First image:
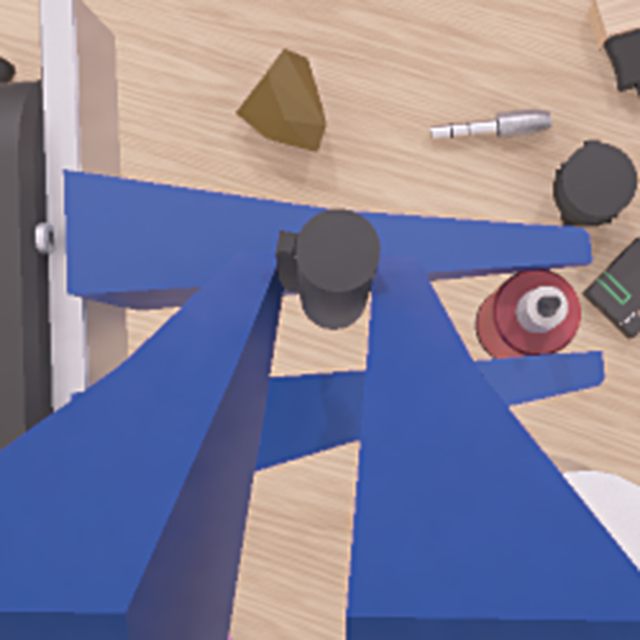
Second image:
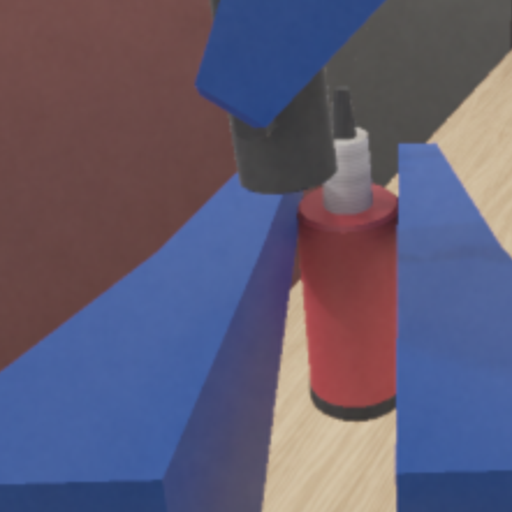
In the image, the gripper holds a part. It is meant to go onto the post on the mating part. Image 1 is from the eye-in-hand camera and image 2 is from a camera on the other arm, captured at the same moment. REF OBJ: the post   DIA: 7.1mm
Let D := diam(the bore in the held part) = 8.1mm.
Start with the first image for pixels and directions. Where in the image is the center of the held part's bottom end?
(333, 296)
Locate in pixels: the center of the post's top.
(554, 302)
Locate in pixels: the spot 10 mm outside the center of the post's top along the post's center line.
(566, 295)
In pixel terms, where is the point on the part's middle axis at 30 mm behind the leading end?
(338, 253)
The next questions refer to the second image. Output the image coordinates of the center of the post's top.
(341, 88)
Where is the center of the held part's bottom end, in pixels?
(289, 176)
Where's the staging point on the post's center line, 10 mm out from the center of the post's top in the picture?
(337, 16)
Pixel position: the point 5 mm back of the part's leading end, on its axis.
(282, 129)
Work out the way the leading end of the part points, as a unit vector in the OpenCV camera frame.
[0.09, 0.95, 0.29]
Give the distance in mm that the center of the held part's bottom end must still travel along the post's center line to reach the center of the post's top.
2 mm
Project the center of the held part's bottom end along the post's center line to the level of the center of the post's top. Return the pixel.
(291, 197)
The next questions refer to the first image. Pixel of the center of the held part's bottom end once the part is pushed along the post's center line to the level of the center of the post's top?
(334, 298)
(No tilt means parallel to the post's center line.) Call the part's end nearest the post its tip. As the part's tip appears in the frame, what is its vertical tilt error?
Tip tilted down
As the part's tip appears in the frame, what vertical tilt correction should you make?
Tip tilted up
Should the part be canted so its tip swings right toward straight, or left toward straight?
Right
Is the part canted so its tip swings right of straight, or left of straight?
Left
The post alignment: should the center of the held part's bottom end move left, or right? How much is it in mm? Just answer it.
Right, 33 mm
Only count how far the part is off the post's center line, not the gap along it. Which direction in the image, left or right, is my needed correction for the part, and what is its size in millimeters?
Right, 33 mm
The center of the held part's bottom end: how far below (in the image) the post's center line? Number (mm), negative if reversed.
-1
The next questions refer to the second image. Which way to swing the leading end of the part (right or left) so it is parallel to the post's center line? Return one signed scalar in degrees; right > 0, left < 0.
-3
